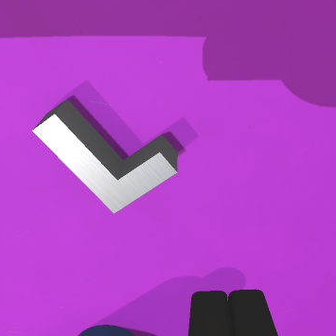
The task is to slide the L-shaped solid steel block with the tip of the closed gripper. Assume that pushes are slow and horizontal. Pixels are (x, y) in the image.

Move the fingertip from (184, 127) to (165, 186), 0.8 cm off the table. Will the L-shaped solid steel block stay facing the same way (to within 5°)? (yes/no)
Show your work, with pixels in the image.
In the image, it goes mostly down.
The center of mass is at (109, 159).
The push's line passes right of the center of mass.
Pushing down, right of the center of mass, turns it clockwise.
Answer: no
